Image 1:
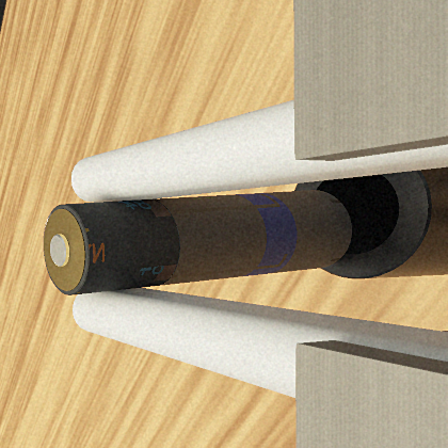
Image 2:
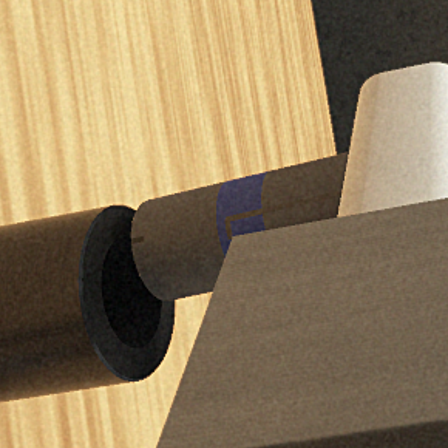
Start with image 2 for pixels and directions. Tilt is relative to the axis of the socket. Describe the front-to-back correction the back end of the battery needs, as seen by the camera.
Leaning away from the camera
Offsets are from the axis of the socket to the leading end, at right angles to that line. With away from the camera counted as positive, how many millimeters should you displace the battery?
-1.9 mm
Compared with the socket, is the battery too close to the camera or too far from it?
Too far
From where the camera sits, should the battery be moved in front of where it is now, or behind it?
in front
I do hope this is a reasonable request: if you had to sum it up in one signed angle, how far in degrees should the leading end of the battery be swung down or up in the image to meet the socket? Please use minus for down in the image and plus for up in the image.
+3°
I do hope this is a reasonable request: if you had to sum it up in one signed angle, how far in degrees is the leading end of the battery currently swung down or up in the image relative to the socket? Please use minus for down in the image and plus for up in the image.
-3°
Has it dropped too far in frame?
No
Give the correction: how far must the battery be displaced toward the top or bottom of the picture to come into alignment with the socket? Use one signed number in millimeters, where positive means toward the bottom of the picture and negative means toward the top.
+6.3 mm
